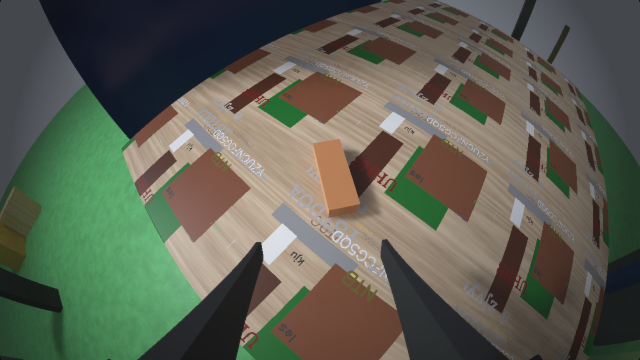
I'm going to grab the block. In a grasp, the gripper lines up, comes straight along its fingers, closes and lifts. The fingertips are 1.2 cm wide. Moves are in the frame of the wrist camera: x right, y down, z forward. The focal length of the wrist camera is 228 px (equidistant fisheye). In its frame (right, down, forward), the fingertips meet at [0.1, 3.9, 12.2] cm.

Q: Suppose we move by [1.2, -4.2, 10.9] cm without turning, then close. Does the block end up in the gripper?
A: Yes

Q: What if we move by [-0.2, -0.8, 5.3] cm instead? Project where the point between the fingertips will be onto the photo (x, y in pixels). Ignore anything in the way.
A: [318, 220]

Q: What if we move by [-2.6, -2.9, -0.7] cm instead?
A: [270, 199]

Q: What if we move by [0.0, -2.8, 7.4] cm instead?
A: [321, 192]

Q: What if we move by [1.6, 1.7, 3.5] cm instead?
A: [343, 257]
